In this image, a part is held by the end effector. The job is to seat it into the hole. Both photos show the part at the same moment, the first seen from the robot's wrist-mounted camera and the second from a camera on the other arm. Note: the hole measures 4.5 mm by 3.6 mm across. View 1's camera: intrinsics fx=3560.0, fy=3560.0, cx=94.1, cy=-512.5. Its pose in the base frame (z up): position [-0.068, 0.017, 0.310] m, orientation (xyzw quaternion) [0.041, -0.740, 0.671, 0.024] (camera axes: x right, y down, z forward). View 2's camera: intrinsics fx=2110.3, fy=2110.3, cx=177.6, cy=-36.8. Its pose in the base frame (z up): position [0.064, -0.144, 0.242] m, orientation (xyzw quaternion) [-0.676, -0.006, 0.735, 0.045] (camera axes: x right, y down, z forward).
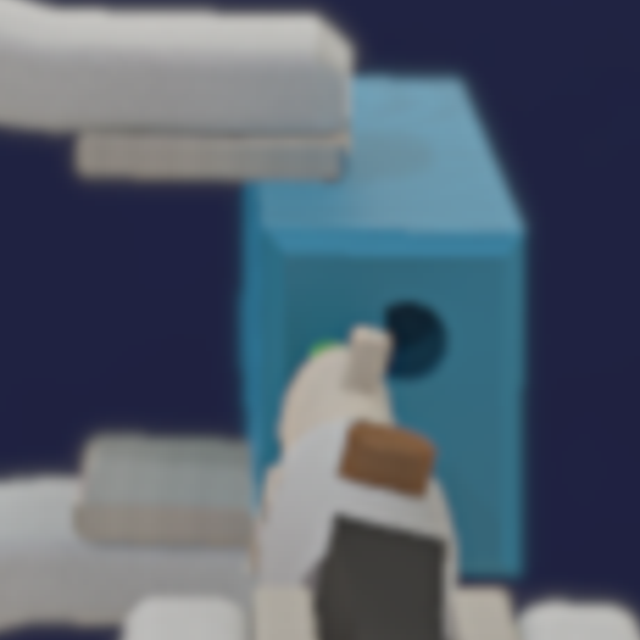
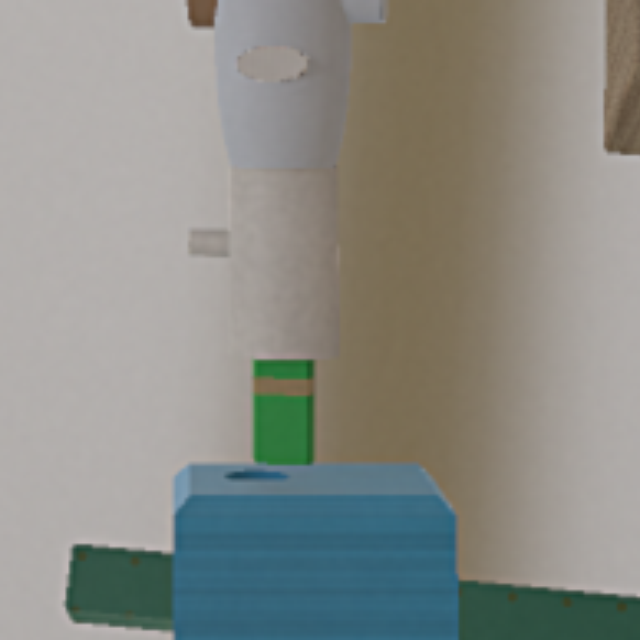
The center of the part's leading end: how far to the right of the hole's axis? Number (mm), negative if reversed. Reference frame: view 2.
+1.9
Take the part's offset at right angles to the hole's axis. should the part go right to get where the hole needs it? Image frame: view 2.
no
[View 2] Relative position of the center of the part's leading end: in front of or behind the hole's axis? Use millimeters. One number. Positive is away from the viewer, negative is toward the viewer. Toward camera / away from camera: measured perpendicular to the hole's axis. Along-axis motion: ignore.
-4.3
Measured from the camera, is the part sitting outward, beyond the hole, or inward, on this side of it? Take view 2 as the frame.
Inward
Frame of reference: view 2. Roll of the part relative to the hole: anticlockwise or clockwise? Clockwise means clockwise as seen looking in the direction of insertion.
Clockwise
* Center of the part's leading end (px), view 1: (328, 380)
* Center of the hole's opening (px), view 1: (407, 341)
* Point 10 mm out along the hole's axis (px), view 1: (420, 392)
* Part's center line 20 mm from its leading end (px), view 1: (346, 494)
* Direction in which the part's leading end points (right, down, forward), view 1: [0.02, -0.02, 1.00]
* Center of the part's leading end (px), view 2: (284, 461)
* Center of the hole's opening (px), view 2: (256, 476)
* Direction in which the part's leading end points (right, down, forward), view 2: [0.00, 1.00, -0.06]
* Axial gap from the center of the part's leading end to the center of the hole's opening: 1.8 mm
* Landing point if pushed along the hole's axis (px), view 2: (284, 488)
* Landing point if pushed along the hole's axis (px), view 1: (326, 372)
